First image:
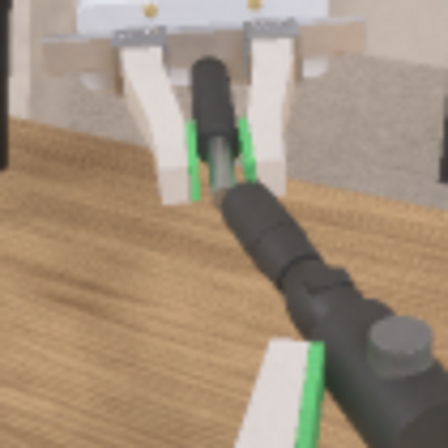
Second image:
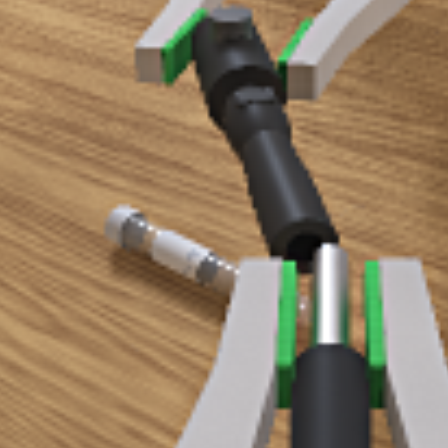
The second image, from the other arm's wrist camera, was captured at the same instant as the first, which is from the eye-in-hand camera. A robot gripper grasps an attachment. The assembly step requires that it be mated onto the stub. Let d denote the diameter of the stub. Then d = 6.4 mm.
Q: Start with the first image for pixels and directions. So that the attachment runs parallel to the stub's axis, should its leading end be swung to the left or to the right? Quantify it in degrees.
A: right, 14°

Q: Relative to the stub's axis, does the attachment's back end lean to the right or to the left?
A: right

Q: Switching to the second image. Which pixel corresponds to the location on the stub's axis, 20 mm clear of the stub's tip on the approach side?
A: (330, 198)

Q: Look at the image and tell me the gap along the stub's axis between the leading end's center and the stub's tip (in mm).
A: 3.4 mm

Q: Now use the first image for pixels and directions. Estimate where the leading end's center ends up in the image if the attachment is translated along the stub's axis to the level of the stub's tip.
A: (245, 198)

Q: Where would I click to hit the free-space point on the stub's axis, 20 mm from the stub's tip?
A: (232, 243)

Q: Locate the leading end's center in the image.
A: (246, 205)

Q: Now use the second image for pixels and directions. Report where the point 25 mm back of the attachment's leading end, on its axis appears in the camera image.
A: (276, 176)

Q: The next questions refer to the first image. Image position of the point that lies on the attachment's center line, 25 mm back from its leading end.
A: (286, 257)

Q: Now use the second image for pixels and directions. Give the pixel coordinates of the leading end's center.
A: (304, 248)

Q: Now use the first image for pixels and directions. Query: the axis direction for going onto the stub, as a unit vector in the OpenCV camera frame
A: [-0.21, -0.36, 0.91]

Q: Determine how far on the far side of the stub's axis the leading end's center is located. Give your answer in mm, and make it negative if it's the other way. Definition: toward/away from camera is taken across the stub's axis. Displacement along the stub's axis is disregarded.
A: 0.4

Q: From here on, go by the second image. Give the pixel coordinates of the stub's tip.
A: (330, 259)

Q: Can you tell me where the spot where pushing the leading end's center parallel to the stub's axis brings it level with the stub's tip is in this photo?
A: (304, 259)

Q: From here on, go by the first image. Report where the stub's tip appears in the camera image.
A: (225, 199)

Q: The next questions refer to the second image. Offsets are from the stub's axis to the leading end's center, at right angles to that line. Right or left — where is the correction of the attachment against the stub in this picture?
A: Right

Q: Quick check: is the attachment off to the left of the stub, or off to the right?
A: It's off to the left.
